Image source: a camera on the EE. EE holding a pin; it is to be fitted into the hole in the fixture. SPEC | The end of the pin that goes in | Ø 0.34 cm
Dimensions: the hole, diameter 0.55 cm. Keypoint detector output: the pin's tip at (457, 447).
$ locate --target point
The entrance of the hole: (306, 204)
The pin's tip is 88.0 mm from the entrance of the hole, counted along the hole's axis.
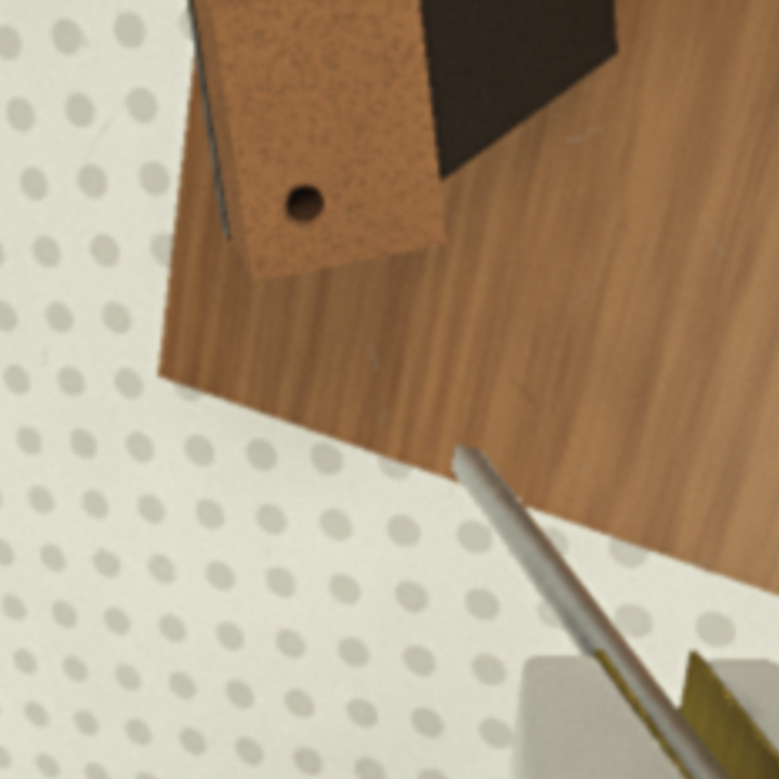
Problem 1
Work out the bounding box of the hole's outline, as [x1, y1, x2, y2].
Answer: [286, 185, 325, 223]

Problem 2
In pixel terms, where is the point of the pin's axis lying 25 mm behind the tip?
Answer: (530, 548)

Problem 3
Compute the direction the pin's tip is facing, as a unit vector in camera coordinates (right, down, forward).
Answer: [-0.01, -0.36, 0.93]

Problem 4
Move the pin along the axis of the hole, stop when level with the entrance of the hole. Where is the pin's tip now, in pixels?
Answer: (310, 237)

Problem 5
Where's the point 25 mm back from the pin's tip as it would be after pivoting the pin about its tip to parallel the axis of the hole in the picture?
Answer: (528, 548)

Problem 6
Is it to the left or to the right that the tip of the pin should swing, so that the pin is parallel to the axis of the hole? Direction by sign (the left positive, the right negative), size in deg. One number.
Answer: 0

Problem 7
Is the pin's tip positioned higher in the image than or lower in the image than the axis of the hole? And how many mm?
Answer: 4.8 mm lower

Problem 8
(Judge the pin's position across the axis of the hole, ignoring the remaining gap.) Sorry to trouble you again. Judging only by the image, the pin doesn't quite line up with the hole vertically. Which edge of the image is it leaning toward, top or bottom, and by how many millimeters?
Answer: Bottom, 4.8 mm
